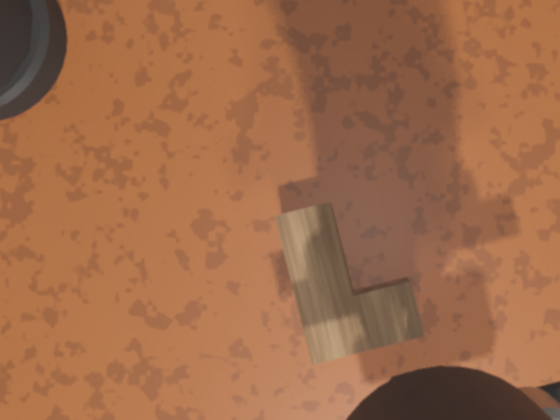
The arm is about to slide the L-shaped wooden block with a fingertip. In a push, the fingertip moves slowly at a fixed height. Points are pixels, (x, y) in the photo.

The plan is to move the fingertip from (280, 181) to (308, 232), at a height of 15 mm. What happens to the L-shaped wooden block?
It slides along with almost no turn.
